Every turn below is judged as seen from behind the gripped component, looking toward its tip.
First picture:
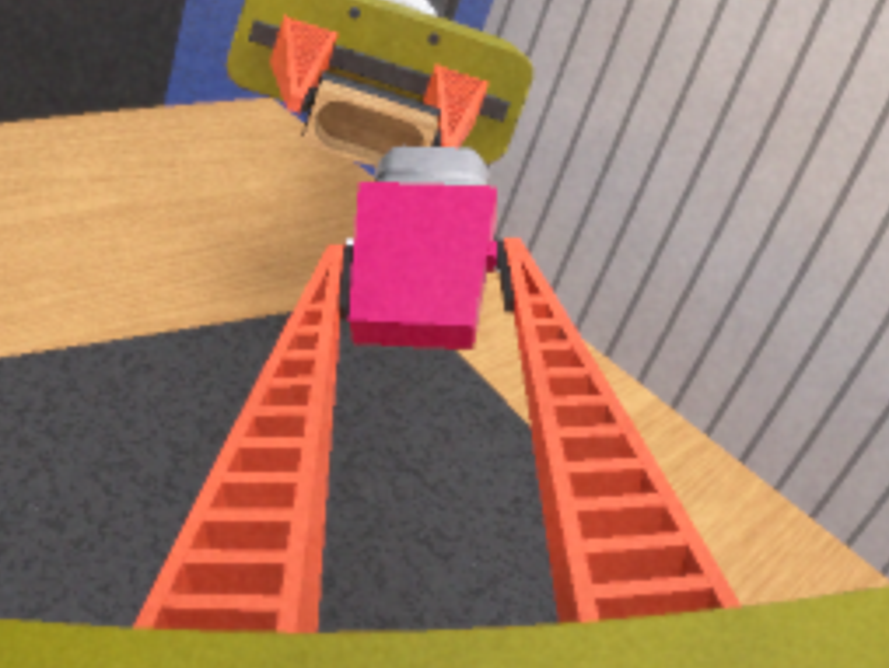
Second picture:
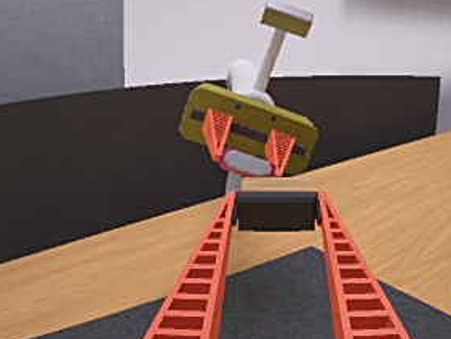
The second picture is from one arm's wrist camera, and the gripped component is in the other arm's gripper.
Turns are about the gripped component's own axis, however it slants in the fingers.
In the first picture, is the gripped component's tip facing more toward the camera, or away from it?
away
